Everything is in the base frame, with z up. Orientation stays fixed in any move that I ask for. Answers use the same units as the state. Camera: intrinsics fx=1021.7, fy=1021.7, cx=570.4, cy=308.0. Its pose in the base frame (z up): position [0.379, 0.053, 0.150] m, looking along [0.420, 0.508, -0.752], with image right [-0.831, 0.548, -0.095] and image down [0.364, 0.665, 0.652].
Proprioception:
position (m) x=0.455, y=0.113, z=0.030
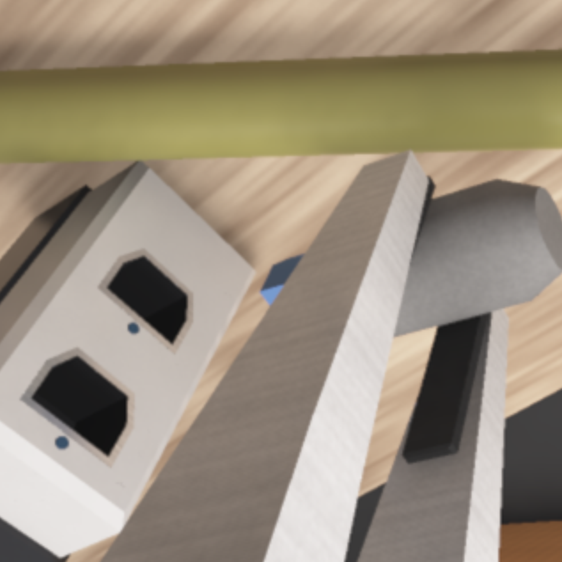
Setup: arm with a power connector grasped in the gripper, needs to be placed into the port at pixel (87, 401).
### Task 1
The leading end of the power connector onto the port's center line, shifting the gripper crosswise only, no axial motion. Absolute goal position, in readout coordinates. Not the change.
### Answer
x=0.455, y=0.105, z=0.044

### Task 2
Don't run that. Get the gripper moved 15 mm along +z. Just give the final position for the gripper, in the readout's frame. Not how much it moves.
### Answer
x=0.455, y=0.113, z=0.045
